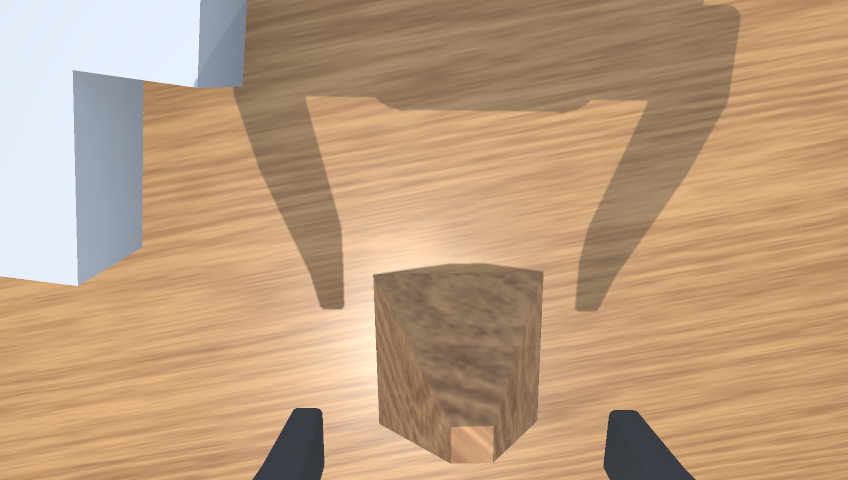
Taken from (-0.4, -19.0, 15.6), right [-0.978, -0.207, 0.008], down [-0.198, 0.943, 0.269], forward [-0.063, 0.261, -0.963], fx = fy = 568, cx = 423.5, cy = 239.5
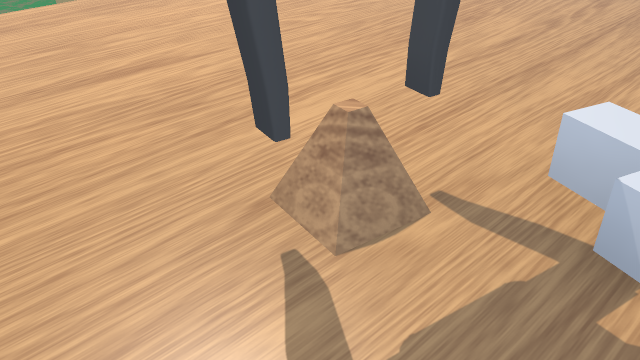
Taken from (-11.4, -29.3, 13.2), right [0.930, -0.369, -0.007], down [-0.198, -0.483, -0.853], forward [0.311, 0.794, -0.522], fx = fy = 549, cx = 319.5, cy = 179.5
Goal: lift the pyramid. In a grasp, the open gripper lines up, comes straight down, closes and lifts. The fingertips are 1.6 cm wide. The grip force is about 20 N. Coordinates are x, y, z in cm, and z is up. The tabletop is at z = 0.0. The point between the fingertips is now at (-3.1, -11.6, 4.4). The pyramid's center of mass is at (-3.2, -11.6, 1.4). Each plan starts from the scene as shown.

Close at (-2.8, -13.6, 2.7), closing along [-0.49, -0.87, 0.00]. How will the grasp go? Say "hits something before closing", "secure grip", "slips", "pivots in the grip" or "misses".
slips

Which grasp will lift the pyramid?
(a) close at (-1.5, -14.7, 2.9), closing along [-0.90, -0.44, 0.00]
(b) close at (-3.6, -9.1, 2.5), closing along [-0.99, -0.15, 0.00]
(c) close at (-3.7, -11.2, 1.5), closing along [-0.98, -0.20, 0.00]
(c)

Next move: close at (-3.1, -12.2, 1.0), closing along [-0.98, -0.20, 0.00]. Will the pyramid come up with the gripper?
Yes

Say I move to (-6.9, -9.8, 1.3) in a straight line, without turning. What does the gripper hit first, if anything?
The pyramid

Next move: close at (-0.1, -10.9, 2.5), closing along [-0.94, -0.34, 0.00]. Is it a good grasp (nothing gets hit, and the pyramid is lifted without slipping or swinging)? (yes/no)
no

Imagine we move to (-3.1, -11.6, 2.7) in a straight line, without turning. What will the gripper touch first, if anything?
Nothing

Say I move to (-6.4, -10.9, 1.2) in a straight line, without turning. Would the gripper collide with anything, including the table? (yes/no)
yes
